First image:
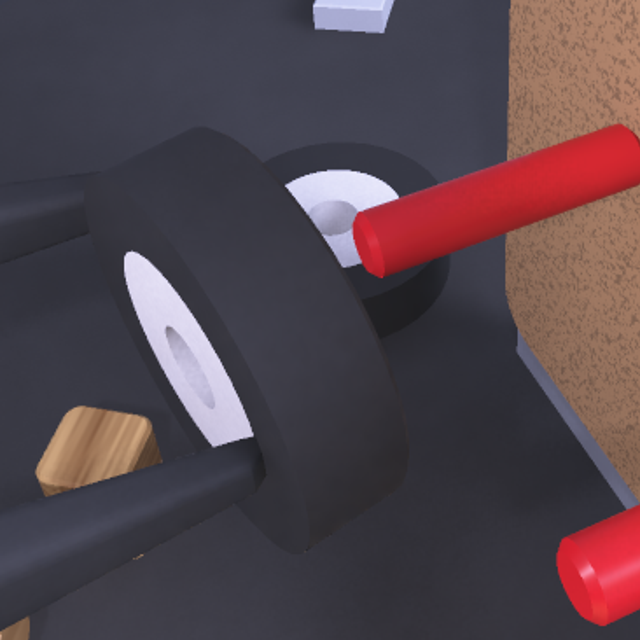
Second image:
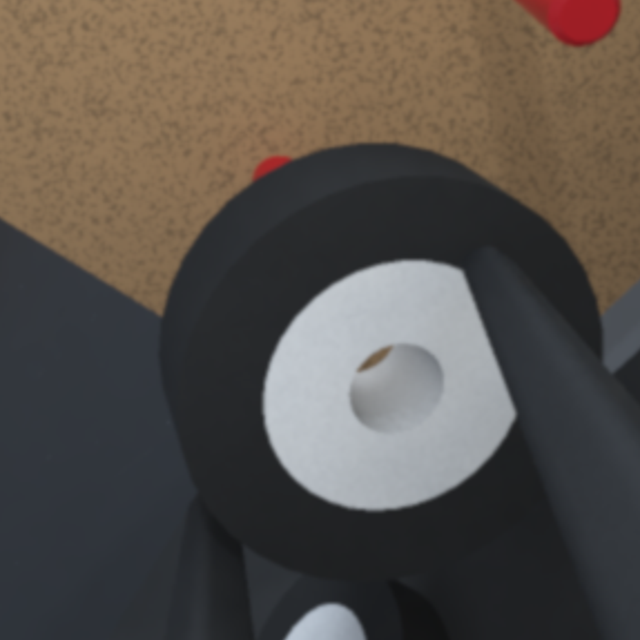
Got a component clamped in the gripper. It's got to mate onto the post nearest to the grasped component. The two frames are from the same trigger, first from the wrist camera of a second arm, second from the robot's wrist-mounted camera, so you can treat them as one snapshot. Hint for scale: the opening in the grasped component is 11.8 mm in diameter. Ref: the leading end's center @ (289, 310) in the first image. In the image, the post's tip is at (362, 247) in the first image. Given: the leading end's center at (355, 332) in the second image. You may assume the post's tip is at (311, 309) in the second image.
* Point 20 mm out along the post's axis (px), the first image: (222, 296)
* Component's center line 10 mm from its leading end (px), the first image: (222, 348)
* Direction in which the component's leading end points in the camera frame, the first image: [0.80, -0.44, 0.40]
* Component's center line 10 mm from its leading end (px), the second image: (382, 369)
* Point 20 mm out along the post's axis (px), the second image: (334, 399)
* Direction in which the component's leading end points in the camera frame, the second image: [-0.16, -0.24, 0.96]
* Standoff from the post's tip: 13.0 mm
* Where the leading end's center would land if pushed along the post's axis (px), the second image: (338, 278)
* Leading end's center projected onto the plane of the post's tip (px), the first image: (381, 277)

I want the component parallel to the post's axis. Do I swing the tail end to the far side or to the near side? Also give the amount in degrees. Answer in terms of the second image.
6.5° to the far side

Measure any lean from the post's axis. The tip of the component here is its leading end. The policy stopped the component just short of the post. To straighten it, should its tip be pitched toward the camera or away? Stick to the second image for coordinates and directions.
Its tip should be pitched toward the camera.

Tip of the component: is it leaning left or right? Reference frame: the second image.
Left.

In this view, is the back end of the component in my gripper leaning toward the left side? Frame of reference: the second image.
No

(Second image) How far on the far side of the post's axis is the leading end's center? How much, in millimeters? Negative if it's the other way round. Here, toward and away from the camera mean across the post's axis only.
-3.9

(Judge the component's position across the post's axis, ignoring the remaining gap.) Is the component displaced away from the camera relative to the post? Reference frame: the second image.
No

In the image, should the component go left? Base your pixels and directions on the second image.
Yes

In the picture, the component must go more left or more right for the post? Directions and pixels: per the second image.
More left
